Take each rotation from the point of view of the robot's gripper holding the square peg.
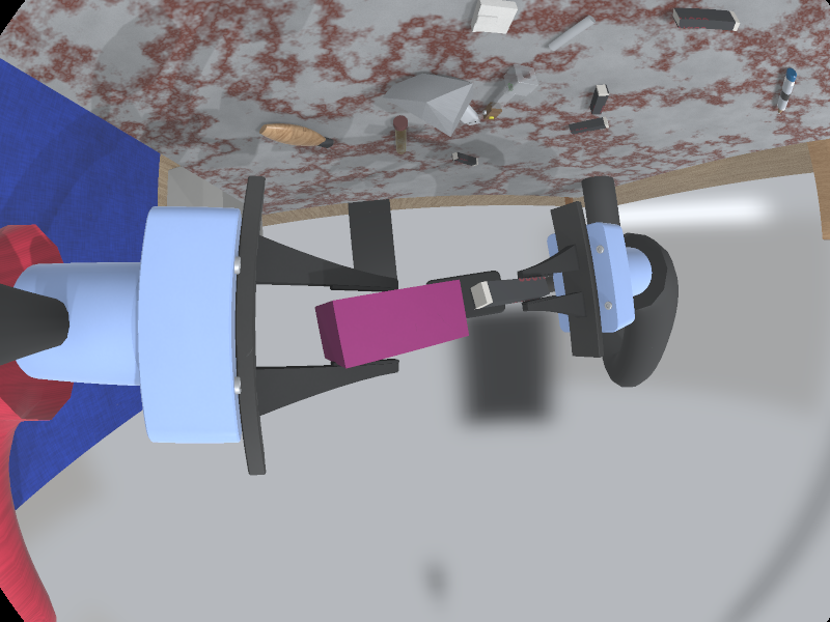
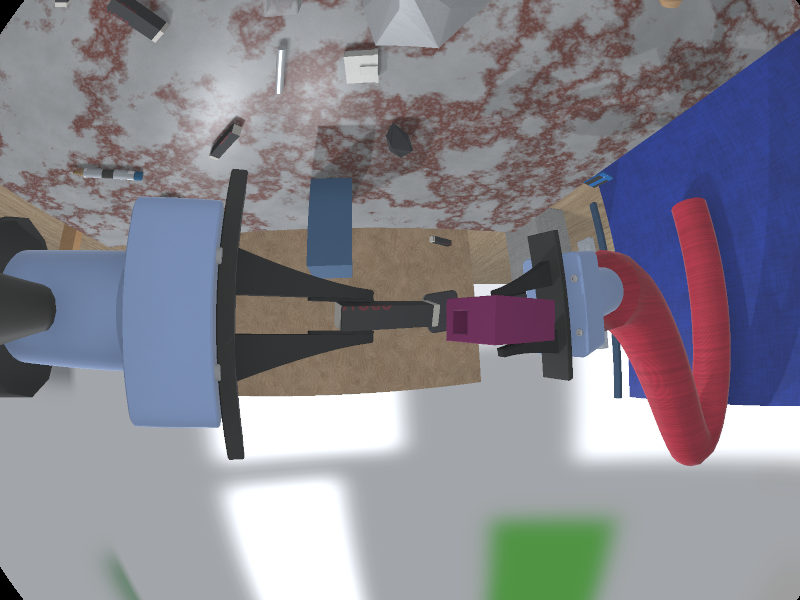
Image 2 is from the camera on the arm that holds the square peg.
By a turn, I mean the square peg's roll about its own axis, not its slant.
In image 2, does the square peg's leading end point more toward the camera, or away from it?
Away
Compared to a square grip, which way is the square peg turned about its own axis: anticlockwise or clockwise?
Clockwise
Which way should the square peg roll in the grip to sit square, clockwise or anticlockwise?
Anticlockwise
